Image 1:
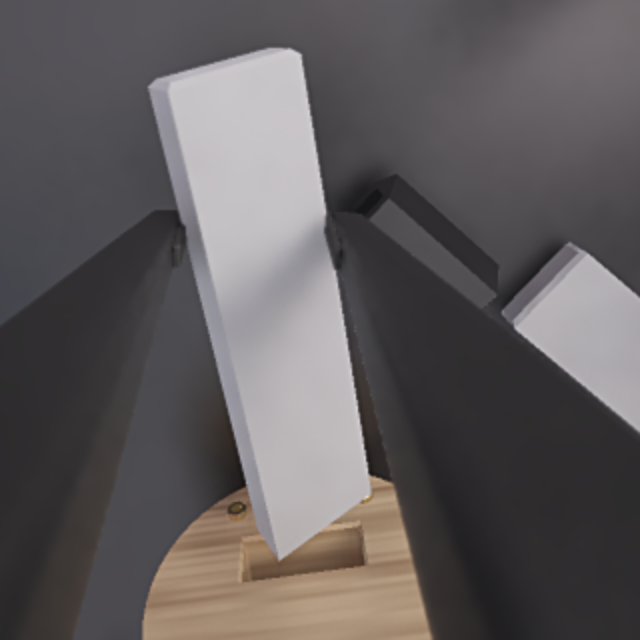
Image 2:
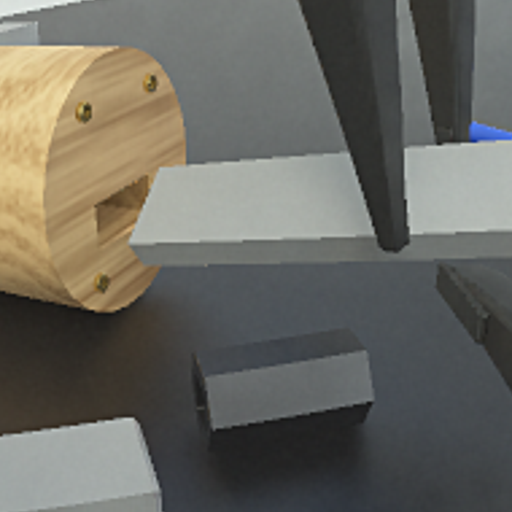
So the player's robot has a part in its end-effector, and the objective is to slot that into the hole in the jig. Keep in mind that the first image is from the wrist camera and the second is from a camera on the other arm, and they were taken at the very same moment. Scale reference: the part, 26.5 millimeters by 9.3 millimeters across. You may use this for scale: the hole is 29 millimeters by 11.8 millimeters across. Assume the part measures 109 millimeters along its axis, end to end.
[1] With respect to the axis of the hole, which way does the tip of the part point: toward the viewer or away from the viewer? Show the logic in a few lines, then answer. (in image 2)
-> If it were straight, the part would be seen about 60° from end-on
It's seen about 57° from end-on
Its tail end leans 60 - 57 = 3° toward the viewer, so its tip points away from the viewer
Answer: Away
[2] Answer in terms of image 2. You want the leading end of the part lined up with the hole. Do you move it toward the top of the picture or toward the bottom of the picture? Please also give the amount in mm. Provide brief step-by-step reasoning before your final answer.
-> Tip at (148,215), hole at (127,209)
Gap along the axis ≈ 9.9 mm
Pushed straight in, it lands at (116,211)
Its miss has a component of 3.4 px toward the bottom of the picture
Scale that way ≈ 3.6 px/mm
Offset = 3.4 / 3.6 = 0.9 mm
Answer: 0.9 mm up
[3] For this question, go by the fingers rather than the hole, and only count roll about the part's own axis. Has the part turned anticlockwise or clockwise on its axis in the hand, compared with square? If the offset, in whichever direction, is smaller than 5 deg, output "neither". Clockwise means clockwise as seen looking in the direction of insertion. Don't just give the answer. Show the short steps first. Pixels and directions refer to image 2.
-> Across its tip, its midline runs from (133,251) to (161,182)
Square in the fingers, that would run from (124,231) to (169,201)
So it's rolled about 31° anticlockwise
Answer: Anticlockwise
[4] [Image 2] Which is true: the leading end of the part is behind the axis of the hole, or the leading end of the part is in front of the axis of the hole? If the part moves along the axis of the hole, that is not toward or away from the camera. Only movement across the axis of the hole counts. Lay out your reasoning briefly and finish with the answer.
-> Image 2: tip at (148,215), hole at (127,209)
Image 1: tip at (316,515), hole at (301,550)
Let g be the gap along the axis, d the offset away from image 2's camera, and s the offset downward in image 2
s ≈ 0.9 mm
In image 2 it looks 5.9 mm out along the axis: 0.86 g + 0.51 d = 5.9
In image 1 it looks 5.0 mm across the axis (right is positive): -0.87 d + 0.5 s = 5.0
Solving: g = 10.0 mm, d = -5.2 mm
Answer: In front
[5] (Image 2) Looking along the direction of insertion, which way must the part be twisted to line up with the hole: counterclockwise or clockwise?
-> clockwise
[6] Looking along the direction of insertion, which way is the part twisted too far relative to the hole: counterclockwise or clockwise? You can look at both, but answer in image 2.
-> counterclockwise
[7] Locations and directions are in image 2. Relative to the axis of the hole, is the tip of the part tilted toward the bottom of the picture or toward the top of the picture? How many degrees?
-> 9 deg down
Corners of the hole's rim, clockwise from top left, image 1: (243,539), (357,523), (365,563), (241,579)
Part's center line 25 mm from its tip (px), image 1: (299,432)
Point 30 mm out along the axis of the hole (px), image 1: (280,439)
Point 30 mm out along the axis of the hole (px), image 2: (223,222)
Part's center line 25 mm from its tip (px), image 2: (230,211)
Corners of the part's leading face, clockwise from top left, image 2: (156,174), (167,190), (139,259), (127,243)
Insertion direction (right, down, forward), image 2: [-0.87, -0.10, 0.48]
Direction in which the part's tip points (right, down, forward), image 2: [-0.85, 0.06, 0.53]
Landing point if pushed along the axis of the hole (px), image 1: (323,551)
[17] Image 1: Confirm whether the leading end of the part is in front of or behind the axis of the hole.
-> In front
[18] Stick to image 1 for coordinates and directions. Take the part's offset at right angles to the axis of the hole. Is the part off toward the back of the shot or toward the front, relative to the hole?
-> Toward the front
